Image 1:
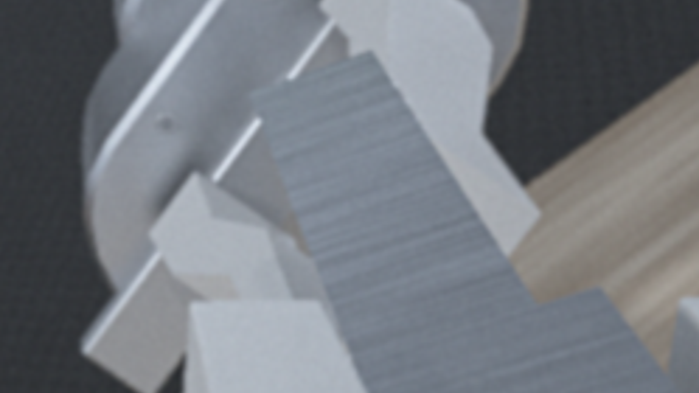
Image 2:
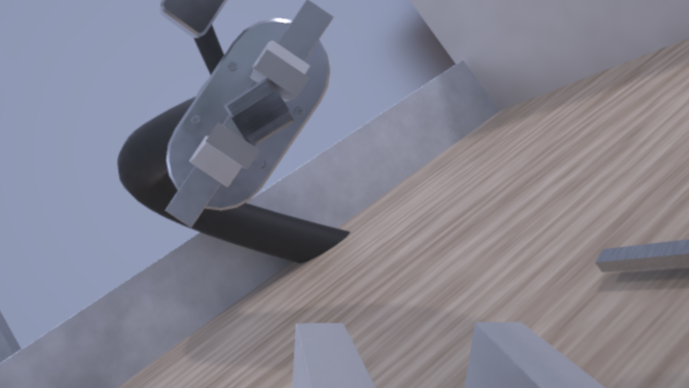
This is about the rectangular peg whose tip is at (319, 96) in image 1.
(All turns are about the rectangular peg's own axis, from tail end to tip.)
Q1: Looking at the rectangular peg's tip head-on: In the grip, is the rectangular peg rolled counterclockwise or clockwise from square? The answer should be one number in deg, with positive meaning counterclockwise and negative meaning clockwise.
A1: -24

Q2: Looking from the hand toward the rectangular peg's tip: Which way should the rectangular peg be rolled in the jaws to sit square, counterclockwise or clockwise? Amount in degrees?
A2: clockwise, 24 degrees
